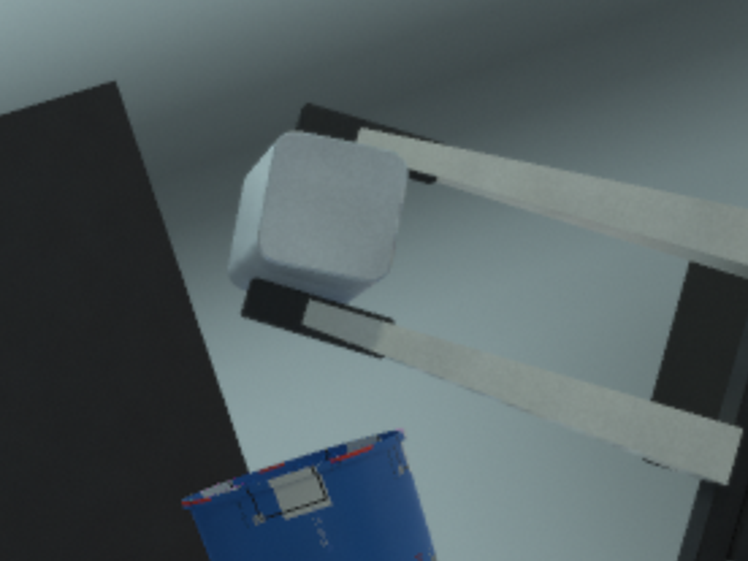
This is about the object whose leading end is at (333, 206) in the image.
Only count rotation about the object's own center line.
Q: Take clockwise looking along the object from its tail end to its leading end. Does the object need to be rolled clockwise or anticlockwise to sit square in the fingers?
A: anticlockwise
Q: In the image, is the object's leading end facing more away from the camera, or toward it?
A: toward
